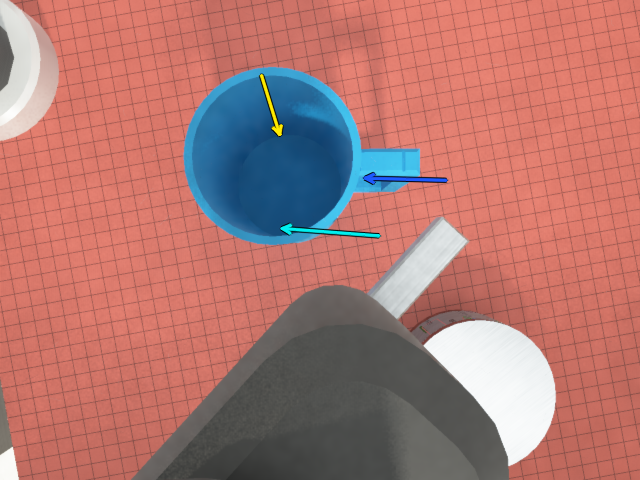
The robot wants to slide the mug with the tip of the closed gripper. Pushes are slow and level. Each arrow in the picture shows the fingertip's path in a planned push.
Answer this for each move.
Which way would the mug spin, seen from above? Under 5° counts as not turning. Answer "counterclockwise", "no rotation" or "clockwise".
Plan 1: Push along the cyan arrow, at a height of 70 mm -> clockwise
